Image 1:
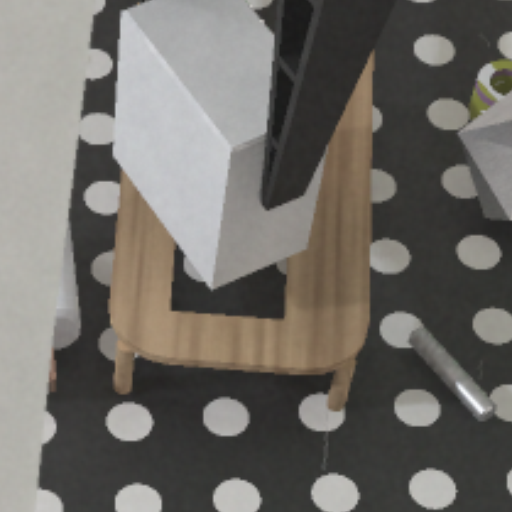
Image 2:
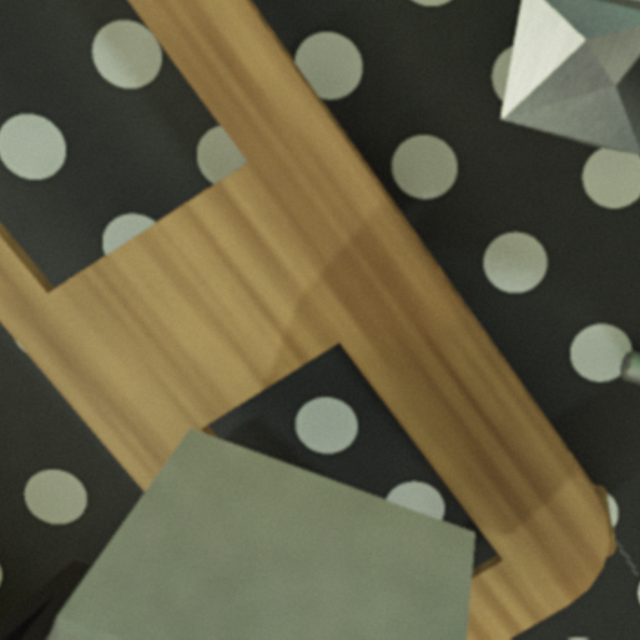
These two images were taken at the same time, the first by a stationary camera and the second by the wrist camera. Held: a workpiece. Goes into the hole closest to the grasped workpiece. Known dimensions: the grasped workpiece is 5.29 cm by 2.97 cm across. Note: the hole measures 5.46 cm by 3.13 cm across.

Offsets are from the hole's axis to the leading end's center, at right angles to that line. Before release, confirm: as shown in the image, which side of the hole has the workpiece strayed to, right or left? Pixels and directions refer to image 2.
Left

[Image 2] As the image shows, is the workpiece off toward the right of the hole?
No

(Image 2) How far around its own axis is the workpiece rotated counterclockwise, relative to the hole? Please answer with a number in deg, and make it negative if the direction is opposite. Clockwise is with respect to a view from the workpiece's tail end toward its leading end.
33.7

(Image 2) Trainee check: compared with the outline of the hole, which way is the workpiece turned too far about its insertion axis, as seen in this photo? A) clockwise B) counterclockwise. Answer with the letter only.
B

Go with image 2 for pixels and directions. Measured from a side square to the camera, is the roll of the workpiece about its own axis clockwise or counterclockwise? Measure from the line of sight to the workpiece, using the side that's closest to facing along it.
Clockwise

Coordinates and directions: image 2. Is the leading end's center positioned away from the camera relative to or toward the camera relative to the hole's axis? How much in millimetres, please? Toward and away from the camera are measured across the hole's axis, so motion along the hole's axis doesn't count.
Away, 6 mm

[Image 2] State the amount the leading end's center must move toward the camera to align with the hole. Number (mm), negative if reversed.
6
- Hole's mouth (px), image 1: [232, 236]
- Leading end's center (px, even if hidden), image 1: [208, 203]
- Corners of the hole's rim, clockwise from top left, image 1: [181, 157], [291, 166], [285, 320], [169, 310]
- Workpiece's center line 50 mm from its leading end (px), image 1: [226, 62]
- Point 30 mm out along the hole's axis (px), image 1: [244, 159]
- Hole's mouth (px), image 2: [355, 496]
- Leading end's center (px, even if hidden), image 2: [306, 547]
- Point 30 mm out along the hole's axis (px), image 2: [326, 595]
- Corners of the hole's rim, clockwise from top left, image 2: [200, 428], [339, 342], [503, 560], [370, 638]
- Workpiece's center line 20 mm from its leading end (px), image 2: [280, 620]
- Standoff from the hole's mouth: 11 mm
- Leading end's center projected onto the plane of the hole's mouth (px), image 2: [319, 512]
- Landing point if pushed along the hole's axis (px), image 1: [204, 231]

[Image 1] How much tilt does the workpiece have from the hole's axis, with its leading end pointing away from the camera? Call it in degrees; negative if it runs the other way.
-0.2

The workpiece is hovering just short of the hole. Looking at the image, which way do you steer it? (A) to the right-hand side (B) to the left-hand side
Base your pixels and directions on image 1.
A

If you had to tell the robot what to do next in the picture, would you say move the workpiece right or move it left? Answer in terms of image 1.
I'd say move it right.

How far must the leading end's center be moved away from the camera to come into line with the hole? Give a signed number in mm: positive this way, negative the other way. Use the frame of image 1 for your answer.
0
